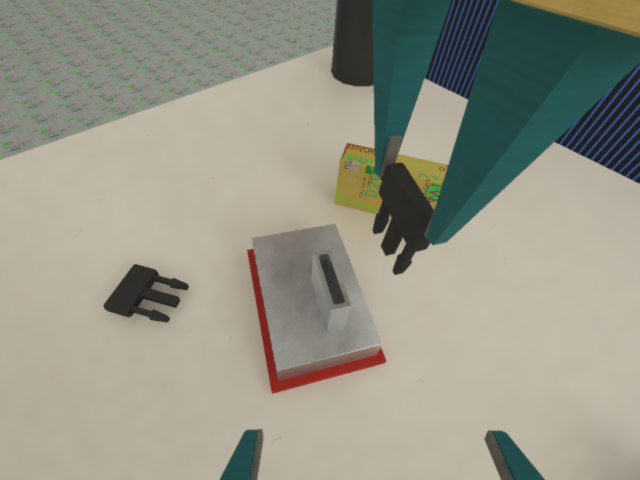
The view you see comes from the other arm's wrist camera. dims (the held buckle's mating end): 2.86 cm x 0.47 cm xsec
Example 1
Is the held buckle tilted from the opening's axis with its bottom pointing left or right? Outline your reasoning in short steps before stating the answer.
Bottom at [387, 250]
30 mm back along its center line: [406, 208]
If it were straight, that would be at [404, 205]
The difference has a component of 2.3 px right
At about 2.63 px/mm, that's 2.3 / 2.63 = 0.9 mm
Its top leans asin(0.9 / 30) = 2° that way, so its bottom points left
Final answer: left

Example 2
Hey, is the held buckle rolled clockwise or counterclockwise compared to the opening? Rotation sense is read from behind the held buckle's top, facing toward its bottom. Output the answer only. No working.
counterclockwise

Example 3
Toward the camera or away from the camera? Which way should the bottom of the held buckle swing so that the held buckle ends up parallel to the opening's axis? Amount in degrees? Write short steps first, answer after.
If it were straight, the held buckle would be seen about 39° from end-on
It's seen about 37° from end-on
Its top leans 39 - 37 = 2° toward the camera, so its bottom points away from the camera
Final answer: 2° toward

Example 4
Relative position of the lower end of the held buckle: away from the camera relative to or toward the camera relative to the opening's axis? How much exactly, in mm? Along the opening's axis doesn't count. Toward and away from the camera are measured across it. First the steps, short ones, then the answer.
Bottom at [387, 250], opening at [331, 277]
Gap along the axis ≈ 20.8 mm
Pushed straight in, it lands at [378, 274]
Its miss has a component of 15.8 px away from the camera
Scale that way ≈ 1.66 px/mm
Offset = 15.8 / 1.66 = 9.5 mm
Final answer: 9.5 mm away
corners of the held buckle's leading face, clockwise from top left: [371, 229], [380, 227], [404, 272], [394, 275]
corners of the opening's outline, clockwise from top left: [317, 255], [328, 253], [345, 302], [334, 305]
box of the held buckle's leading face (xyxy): [371, 227, 404, 275]
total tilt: 3°
